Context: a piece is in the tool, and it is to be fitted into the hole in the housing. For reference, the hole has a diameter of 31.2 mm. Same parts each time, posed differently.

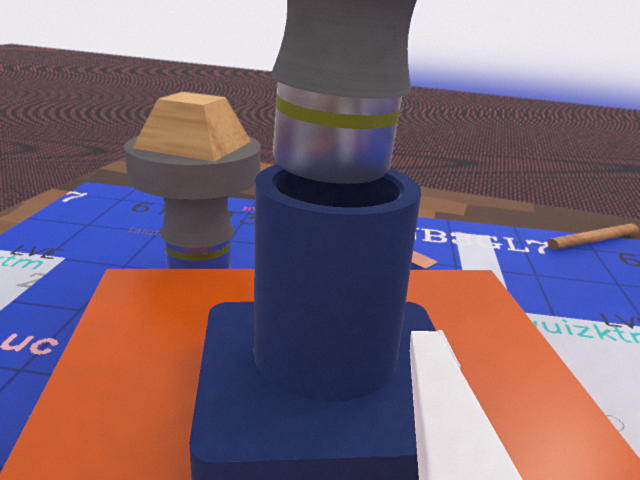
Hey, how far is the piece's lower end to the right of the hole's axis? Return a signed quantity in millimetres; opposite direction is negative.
-2.1
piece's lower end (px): (331, 162)
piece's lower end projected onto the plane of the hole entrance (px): (330, 174)
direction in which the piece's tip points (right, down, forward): [-0.10, 0.89, 0.45]

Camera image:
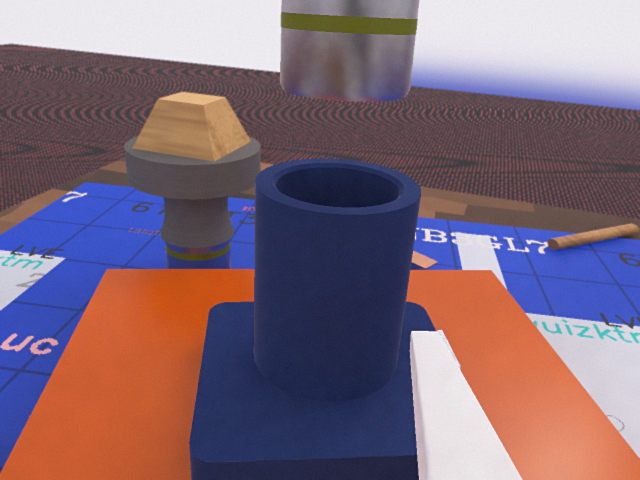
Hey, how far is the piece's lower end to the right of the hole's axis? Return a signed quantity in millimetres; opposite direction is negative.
-0.1
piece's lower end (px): (344, 91)
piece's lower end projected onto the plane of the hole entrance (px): (337, 182)
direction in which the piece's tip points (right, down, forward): [-0.05, 0.92, 0.39]
